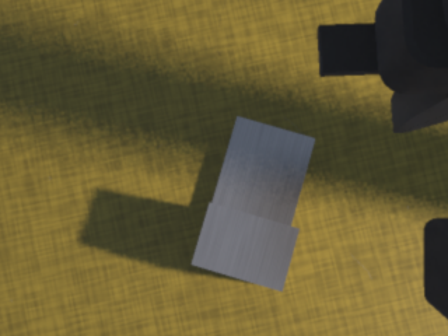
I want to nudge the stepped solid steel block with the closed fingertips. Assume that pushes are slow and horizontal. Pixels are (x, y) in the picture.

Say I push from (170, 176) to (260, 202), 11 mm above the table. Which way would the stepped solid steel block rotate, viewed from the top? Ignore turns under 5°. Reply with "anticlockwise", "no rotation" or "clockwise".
clockwise
